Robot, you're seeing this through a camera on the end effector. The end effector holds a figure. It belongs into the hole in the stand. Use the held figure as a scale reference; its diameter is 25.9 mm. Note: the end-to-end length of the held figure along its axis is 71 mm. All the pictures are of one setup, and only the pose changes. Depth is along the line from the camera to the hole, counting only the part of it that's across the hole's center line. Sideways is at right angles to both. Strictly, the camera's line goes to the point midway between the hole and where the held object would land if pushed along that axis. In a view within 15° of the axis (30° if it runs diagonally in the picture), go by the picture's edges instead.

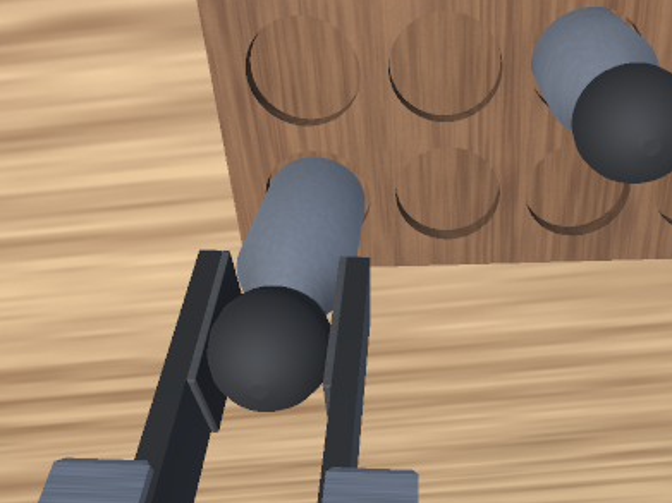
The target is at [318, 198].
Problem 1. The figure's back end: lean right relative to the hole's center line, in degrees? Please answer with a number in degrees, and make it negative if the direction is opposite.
0

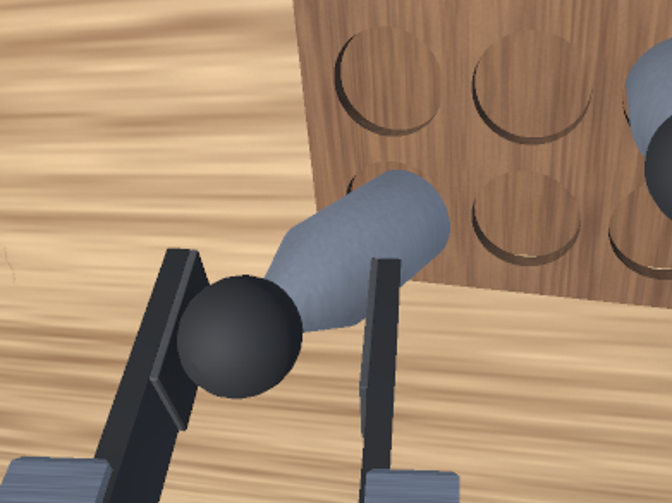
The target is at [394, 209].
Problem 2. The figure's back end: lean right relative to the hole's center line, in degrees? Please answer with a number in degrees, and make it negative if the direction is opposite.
-17

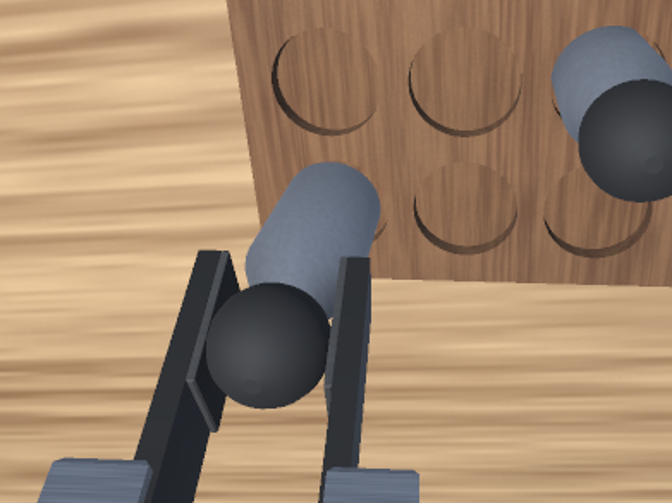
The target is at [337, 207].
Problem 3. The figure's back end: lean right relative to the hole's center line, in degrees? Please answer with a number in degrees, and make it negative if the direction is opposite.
1

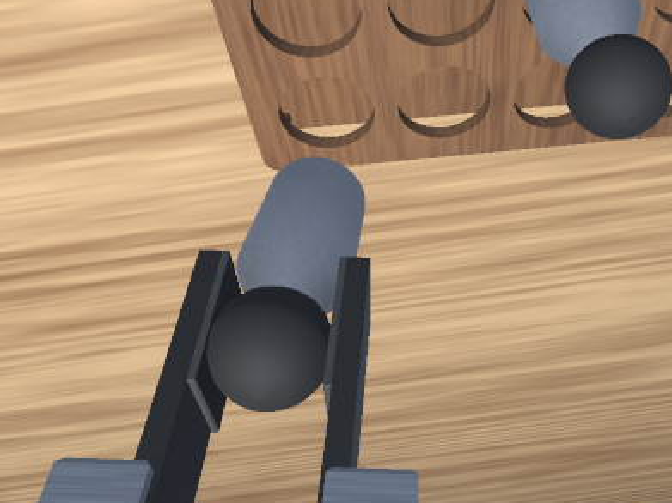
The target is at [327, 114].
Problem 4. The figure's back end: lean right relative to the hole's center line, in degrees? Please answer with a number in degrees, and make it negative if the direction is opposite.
-7

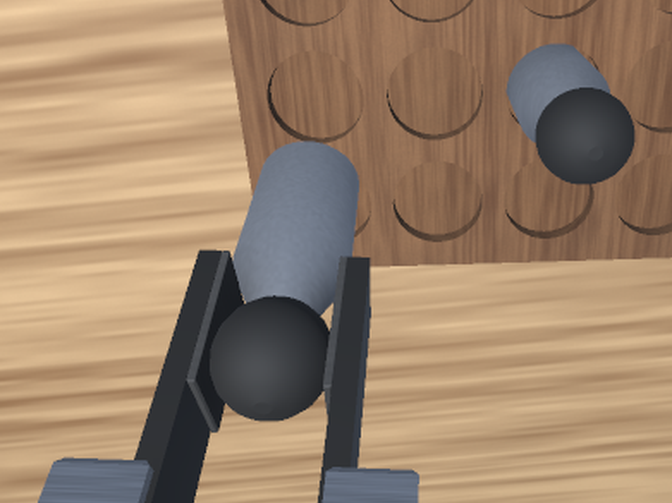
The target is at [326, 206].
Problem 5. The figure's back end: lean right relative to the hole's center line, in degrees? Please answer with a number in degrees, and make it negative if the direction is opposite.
5

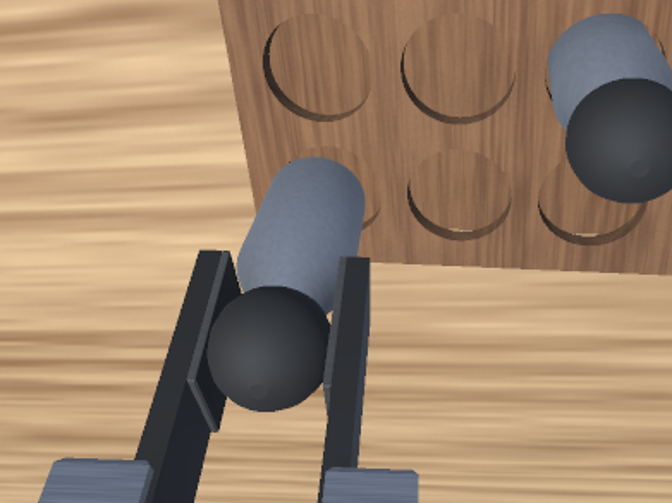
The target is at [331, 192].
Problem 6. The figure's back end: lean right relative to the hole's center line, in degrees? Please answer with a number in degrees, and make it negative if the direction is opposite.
6
